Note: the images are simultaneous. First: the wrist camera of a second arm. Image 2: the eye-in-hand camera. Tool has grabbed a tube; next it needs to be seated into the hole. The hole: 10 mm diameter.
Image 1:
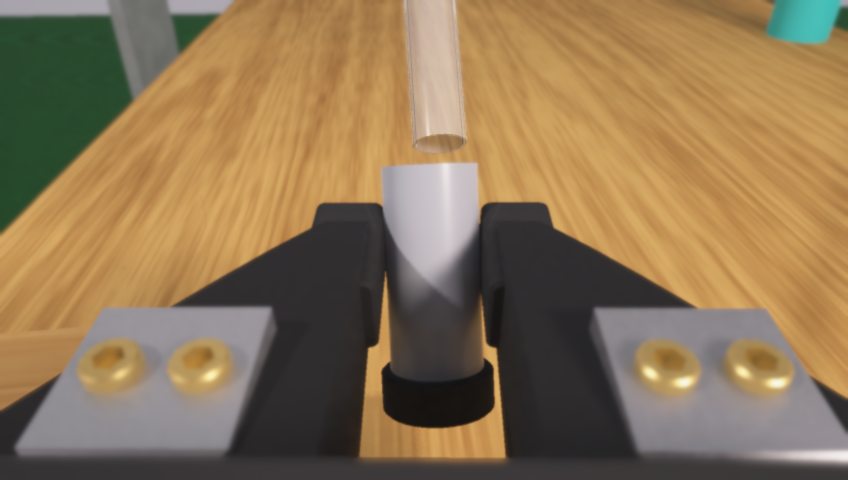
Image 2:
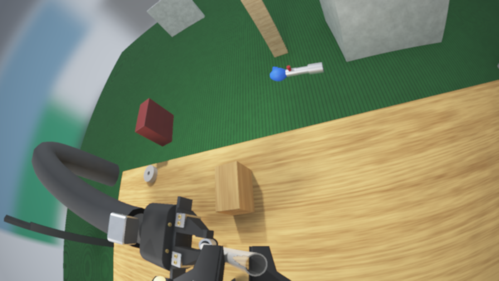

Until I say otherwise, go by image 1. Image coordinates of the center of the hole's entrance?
(428, 165)
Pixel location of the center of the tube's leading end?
(439, 144)
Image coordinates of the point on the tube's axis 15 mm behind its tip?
(433, 52)
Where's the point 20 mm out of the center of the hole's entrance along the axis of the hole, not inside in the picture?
(423, 28)
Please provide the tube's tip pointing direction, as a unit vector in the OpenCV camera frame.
[0.06, 0.98, -0.21]
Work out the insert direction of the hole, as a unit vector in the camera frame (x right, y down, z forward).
[0.04, 0.99, 0.10]
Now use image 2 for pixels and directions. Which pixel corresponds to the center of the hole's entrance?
(205, 245)
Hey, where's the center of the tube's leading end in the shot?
(204, 246)
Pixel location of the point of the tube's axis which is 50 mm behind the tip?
(210, 249)
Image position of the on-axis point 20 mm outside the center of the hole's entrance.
(201, 245)
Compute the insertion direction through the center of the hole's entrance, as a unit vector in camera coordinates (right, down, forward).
[0.00, 0.46, 0.89]
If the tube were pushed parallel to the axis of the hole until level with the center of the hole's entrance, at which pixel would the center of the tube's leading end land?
(204, 246)
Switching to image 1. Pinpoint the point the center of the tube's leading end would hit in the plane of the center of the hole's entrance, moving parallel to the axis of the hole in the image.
(440, 164)
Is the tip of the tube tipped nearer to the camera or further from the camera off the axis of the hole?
nearer
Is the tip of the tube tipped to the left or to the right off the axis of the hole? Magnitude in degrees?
right, 2°
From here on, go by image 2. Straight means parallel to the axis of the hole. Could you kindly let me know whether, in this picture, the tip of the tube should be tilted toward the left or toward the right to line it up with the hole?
The tip should be tilted toward the right.
